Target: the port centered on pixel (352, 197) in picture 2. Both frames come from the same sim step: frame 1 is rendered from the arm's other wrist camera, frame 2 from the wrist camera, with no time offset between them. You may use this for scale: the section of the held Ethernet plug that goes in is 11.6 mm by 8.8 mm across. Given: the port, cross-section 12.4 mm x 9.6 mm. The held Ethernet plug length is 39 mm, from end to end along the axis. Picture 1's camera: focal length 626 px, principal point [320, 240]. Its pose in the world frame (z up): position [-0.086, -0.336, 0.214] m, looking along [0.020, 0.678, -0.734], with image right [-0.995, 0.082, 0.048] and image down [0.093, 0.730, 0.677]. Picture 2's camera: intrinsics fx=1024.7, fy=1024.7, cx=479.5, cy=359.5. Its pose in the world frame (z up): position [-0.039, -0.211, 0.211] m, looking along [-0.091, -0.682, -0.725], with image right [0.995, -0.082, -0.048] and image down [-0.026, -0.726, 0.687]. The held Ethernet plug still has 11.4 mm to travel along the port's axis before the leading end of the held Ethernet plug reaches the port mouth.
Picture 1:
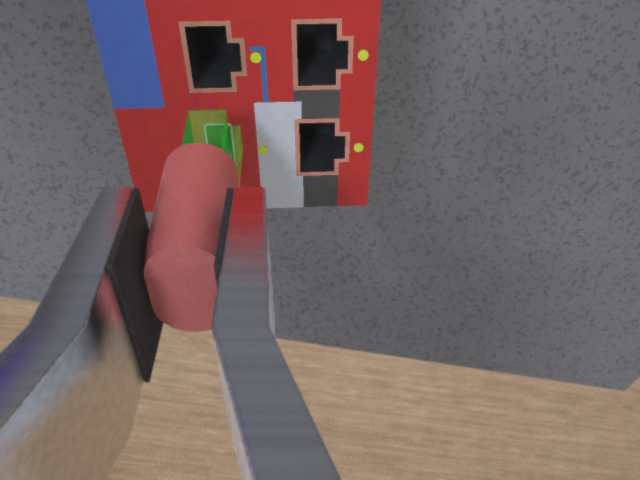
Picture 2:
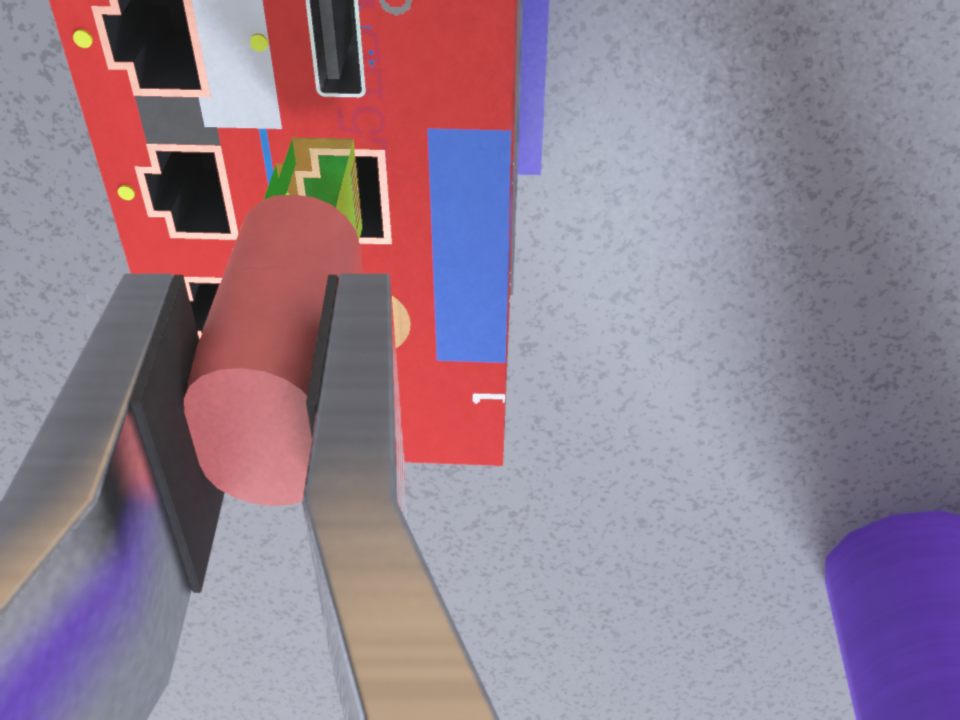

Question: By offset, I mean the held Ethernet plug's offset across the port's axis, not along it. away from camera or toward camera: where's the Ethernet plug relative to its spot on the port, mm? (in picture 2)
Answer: toward camera, 9 mm

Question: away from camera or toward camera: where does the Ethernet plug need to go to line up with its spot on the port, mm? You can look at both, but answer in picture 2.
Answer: away from camera, 9 mm

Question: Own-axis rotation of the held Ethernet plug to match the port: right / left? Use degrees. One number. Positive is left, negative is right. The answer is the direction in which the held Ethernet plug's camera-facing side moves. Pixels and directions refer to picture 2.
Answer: 0

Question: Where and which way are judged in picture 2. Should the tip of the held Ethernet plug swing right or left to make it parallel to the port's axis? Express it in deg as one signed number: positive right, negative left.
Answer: 0
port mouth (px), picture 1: [209, 58]
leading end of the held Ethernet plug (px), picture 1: [211, 137]
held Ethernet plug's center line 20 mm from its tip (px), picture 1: [201, 206]
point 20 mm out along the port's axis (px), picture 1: [199, 115]
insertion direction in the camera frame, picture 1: [-0.05, -0.68, 0.73]
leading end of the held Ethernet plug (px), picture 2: [328, 182]
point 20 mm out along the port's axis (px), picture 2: [327, 300]
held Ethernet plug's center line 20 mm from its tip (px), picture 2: [296, 298]
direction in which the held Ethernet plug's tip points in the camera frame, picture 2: [0.05, -0.69, 0.72]
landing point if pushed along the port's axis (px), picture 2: [343, 128]
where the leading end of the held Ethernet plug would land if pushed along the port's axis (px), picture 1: [216, 104]

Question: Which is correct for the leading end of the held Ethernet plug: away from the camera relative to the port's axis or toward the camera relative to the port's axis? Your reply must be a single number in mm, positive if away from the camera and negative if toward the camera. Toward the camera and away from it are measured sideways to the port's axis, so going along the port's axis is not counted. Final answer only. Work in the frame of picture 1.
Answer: 9
